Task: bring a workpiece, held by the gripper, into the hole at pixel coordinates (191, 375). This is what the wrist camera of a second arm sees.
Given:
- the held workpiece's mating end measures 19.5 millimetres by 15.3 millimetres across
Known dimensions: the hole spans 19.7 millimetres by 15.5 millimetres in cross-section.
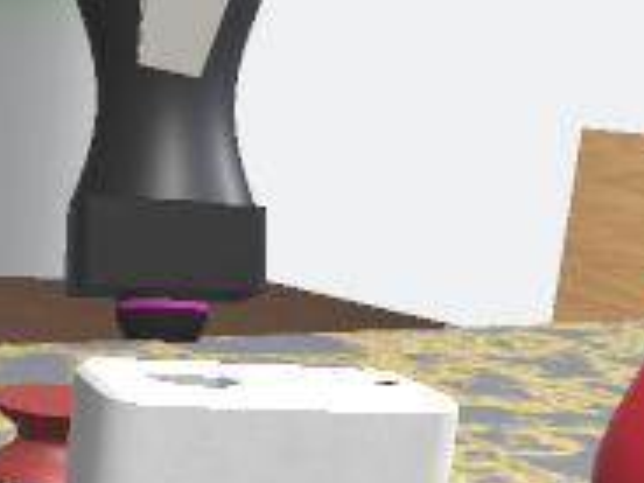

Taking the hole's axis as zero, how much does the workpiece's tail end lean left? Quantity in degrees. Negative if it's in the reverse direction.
5
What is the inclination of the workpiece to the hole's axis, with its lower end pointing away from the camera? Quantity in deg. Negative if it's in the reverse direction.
-13
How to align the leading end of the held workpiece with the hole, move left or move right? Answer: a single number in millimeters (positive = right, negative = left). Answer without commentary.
6.9
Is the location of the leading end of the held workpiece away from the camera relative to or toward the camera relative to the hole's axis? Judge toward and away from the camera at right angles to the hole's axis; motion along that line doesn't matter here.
away
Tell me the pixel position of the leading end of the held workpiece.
[161, 340]
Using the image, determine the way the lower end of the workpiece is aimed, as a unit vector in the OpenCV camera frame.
[-0.02, 1.00, -0.03]
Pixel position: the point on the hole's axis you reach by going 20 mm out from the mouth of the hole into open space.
[202, 276]
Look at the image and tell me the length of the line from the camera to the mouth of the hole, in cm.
26.8 cm
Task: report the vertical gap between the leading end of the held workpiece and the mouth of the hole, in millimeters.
3.6
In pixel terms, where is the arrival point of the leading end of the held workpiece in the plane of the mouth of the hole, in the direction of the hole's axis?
[159, 357]
